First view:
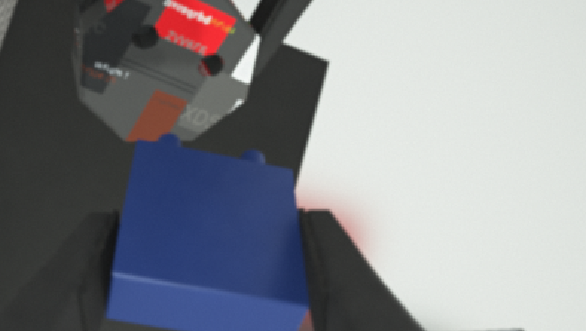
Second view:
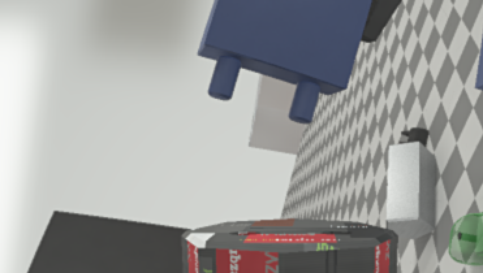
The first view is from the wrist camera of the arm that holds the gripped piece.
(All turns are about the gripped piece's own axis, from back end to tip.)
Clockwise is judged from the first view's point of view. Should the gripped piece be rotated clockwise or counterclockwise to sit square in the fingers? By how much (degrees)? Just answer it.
15° counterclockwise
